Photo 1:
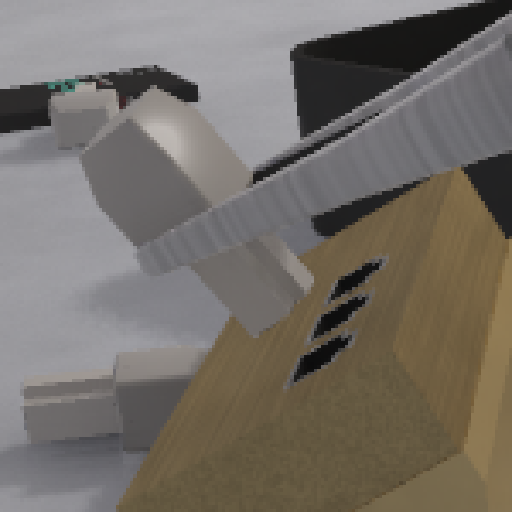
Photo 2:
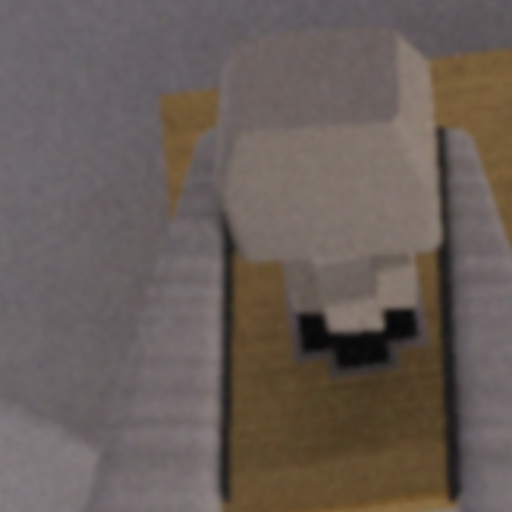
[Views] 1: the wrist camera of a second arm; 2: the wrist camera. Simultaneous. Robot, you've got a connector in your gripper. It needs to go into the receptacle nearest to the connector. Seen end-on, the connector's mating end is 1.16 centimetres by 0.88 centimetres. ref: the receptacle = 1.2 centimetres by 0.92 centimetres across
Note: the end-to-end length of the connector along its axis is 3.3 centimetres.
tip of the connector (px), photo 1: [282, 308]
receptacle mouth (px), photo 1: [316, 359]
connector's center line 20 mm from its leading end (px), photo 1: [182, 195]
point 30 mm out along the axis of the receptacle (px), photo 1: [190, 175]
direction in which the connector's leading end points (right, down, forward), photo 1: [0.59, 0.71, 0.38]
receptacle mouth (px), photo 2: [356, 314]
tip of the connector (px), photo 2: [355, 280]
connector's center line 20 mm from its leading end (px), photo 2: [332, 167]
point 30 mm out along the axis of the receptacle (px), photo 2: [350, 177]
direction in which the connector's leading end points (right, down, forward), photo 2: [0.13, 0.55, 0.82]
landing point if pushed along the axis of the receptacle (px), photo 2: [357, 314]
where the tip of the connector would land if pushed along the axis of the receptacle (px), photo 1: [317, 358]

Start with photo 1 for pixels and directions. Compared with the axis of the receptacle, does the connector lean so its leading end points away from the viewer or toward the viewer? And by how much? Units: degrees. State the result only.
away, 2°

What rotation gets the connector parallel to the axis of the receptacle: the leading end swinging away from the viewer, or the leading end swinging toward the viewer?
toward

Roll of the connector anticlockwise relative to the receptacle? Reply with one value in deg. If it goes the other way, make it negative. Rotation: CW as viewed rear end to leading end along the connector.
-7

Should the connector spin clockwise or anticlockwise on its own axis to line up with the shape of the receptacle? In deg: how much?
anticlockwise, 7°

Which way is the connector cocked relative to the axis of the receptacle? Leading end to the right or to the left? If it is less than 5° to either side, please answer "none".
right

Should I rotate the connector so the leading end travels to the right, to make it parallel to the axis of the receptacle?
no
